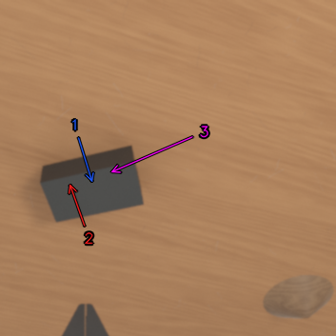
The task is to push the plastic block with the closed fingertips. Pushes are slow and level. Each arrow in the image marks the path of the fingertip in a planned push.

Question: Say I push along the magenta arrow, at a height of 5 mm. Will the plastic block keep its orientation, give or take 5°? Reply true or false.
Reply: true
